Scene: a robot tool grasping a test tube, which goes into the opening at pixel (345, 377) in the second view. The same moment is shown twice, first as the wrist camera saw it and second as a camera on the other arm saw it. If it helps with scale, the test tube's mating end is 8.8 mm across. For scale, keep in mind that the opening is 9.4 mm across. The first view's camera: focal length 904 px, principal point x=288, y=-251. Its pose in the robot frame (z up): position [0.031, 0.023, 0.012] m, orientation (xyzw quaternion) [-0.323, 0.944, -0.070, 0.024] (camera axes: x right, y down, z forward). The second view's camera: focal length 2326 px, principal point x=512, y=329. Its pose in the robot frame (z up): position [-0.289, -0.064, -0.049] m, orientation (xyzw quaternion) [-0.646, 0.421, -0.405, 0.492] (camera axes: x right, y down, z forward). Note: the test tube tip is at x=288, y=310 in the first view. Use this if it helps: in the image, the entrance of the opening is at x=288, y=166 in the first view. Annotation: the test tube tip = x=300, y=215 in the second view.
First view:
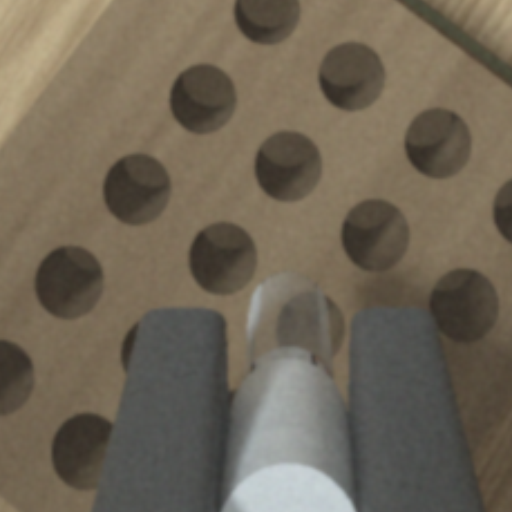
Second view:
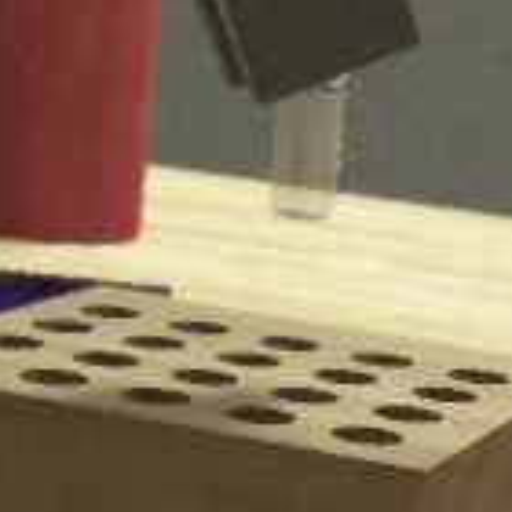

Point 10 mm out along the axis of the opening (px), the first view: x=288, y=190
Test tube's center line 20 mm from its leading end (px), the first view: x=288, y=413
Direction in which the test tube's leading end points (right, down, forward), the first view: [0.00, 0.15, 0.99]
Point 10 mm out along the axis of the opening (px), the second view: x=352, y=307
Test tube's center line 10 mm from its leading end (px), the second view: x=307, y=143
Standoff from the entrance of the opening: 22 mm
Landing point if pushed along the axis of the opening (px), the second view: x=285, y=375
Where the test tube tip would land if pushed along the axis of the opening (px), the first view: x=288, y=233

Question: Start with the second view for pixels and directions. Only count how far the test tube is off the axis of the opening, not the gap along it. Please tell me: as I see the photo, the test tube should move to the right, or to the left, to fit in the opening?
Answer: To the right

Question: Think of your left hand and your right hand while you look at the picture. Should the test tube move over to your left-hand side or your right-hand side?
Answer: It should move over to the right-hand side.

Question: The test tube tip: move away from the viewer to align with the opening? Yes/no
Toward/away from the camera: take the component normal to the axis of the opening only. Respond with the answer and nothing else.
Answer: Yes

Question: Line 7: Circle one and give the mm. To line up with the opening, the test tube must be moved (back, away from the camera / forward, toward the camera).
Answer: Back, away from the camera, 2 mm

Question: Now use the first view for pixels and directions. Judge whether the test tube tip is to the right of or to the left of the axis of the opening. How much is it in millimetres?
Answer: 0 mm
